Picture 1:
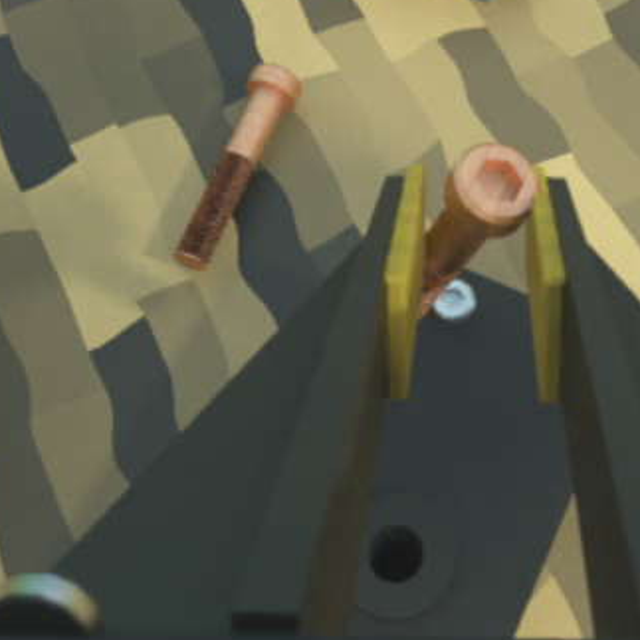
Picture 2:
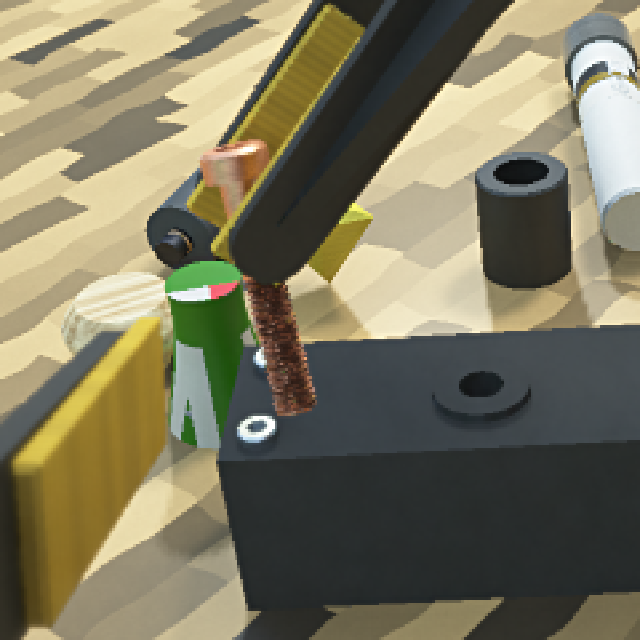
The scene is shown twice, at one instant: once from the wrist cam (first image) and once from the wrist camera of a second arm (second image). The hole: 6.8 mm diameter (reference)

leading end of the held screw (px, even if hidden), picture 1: (395, 313)
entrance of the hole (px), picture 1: (395, 553)
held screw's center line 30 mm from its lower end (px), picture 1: (473, 213)
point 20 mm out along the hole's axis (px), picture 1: (385, 516)
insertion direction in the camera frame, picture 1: [0.01, 0.50, 0.86]
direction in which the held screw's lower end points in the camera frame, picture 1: [-0.32, 0.47, 0.82]
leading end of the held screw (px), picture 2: (296, 408)
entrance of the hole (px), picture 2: (481, 384)
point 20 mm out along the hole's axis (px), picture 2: (470, 270)
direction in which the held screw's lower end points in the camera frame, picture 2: [0.20, 0.95, 0.25]
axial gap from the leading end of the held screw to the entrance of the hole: 7 mm
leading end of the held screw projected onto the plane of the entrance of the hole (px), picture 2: (303, 444)
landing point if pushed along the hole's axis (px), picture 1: (398, 331)
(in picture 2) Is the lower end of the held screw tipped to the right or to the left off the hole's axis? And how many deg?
right, 5°
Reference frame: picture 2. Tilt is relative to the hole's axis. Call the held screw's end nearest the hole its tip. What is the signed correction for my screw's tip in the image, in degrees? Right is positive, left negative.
-5°
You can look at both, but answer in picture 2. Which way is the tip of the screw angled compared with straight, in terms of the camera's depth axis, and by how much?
Toward the camera, 18°
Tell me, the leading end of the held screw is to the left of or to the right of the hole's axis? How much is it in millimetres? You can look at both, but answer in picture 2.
left, 27 mm
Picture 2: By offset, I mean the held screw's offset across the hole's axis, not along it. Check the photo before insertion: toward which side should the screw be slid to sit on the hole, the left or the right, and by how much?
The right, 27 mm
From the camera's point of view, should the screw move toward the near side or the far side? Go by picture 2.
Toward the far side.
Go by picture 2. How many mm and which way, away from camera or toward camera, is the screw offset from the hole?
9 mm toward the camera.
